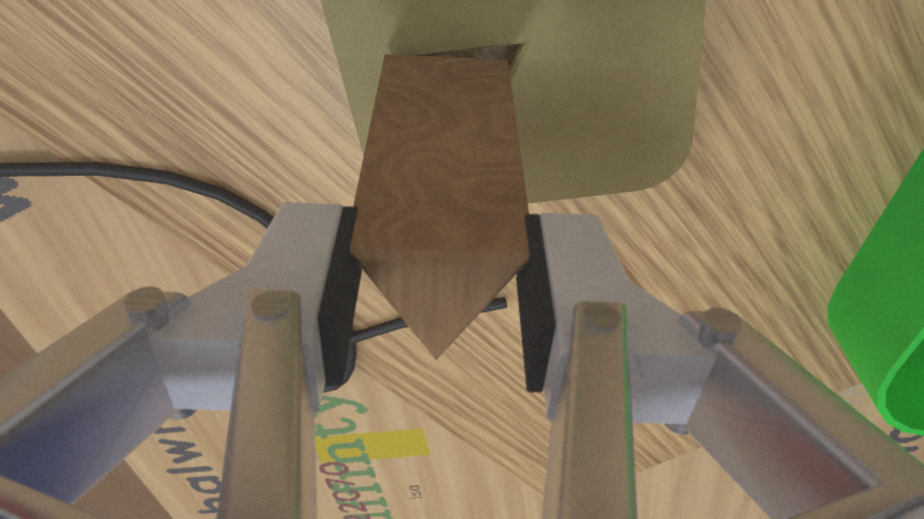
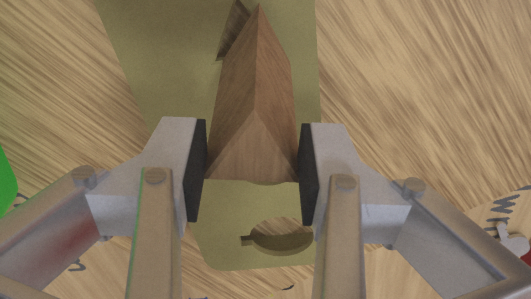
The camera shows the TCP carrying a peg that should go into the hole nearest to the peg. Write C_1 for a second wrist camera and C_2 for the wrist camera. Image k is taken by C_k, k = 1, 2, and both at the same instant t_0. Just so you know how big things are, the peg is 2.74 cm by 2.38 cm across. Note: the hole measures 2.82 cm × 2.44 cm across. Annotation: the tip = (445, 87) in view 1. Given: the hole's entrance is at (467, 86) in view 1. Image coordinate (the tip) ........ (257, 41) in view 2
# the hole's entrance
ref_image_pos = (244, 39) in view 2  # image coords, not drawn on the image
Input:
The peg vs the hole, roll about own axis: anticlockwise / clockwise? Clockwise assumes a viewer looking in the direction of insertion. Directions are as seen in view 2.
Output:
clockwise

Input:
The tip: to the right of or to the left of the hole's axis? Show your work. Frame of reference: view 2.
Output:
Tip at (257, 41), hole at (244, 39)
Gap along the axis ≈ 1.2 mm
Pushed straight in, it lands at (257, 40)
Its miss has a component of 12.9 px to the right
Scale that way ≈ 2.51 px/mm
Offset = 12.9 / 2.51 = 5.1 mm
Answer: right

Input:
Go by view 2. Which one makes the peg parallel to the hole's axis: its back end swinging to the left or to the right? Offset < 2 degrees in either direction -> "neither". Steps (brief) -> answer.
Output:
Tip at (257, 41)
50 mm back along its center line: (254, 115)
If it were straight, that would be at (255, 114)
The difference has a component of 0.7 px to the left
At about 3.36 px/mm, that's 0.7 / 3.36 = 0.2 mm
Its back end leans asin(0.2 / 50) = 0° that way
Answer: neither

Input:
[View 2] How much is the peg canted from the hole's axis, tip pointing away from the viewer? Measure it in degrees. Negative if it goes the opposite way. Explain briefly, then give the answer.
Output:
Tip at (257, 41)
50 mm back along its center line: (254, 115)
If it were straight, that would be at (255, 114)
The difference has a component of 0.9 px away from the viewer
At about 2.76 px/mm, that's 0.9 / 2.76 = 0.3 mm
Its back end leans asin(0.3 / 50) = 0° that way
Answer: 0
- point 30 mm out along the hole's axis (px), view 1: (468, 153)
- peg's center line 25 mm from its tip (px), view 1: (443, 142)
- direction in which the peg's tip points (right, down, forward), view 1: [-0.01, -0.65, 0.76]
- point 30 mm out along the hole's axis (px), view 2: (241, 77)
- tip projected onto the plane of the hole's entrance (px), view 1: (445, 85)

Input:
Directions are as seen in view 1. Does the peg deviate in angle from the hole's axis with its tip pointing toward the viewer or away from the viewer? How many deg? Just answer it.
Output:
0 degrees

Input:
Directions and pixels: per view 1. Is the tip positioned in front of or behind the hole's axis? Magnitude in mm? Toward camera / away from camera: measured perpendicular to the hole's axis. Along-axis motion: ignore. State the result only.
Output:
0.2 mm in front
